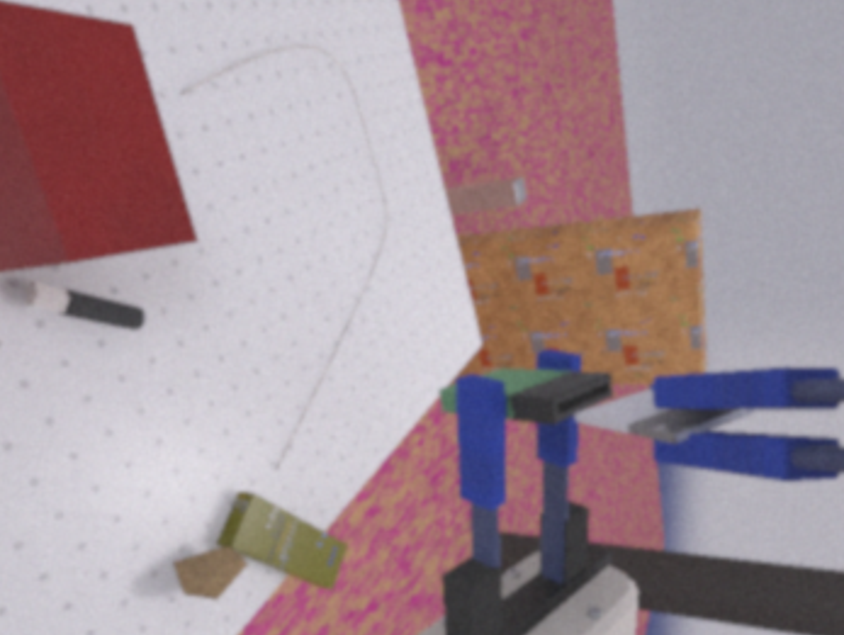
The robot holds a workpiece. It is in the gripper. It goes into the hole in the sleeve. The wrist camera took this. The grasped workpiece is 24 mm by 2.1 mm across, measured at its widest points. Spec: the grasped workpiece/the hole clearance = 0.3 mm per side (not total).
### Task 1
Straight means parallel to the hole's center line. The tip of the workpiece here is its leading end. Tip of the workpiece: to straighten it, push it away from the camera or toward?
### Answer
Toward
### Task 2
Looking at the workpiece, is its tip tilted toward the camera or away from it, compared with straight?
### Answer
away
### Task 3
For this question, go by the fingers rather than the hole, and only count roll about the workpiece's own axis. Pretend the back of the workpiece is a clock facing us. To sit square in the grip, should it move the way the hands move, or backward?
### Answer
It should move the way the hands move, 14°.
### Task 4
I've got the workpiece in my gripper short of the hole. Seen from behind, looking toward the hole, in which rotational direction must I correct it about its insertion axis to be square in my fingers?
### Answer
Clockwise
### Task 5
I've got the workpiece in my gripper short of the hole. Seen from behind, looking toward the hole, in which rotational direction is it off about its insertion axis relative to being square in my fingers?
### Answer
Counter-clockwise
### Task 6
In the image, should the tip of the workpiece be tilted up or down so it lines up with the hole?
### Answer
down
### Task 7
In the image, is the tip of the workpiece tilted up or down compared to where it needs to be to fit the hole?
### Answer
up
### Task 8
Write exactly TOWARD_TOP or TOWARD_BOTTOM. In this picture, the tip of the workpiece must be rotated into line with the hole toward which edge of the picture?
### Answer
TOWARD_BOTTOM
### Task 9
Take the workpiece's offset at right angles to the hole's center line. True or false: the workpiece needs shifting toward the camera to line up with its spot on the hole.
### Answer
False
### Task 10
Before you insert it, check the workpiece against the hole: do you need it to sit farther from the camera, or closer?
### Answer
Farther
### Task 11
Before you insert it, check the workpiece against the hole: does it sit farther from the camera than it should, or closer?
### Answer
Closer
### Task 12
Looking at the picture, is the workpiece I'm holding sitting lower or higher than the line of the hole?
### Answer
lower
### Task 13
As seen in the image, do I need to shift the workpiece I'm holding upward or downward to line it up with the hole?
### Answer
upward
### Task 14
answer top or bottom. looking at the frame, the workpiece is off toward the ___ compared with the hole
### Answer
bottom
